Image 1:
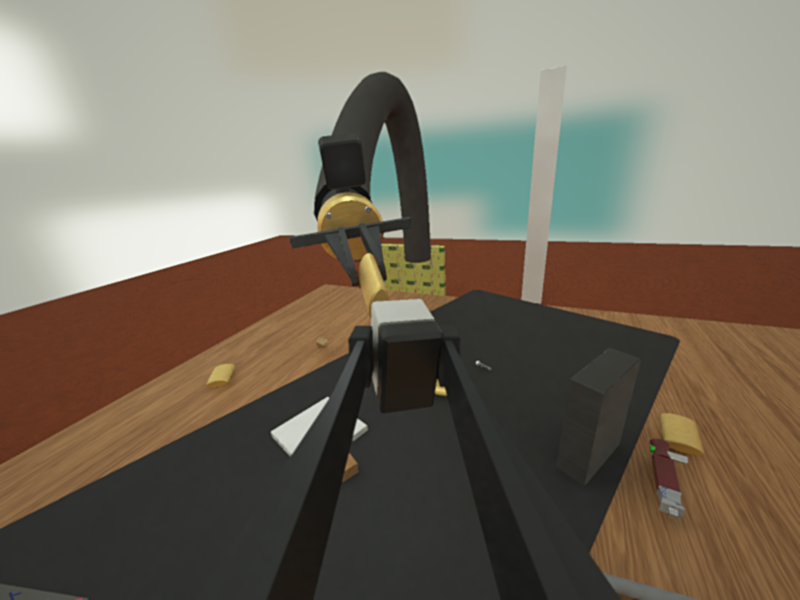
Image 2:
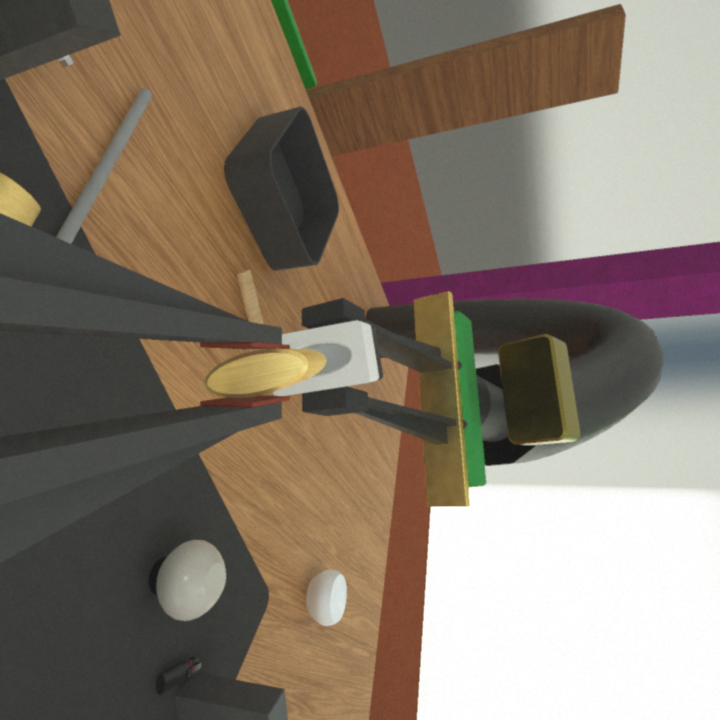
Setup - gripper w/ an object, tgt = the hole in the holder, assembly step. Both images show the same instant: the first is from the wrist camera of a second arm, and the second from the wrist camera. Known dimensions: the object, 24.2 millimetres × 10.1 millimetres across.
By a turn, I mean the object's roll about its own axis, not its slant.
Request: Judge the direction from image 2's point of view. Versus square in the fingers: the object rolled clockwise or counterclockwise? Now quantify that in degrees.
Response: 12° counterclockwise
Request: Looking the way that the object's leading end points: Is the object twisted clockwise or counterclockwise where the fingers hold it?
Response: Counterclockwise
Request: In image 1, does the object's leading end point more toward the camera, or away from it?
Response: Toward
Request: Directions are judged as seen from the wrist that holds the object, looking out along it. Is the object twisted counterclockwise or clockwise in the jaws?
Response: Counterclockwise
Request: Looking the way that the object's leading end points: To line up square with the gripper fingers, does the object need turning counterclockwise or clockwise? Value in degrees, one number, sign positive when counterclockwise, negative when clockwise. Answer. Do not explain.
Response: -12
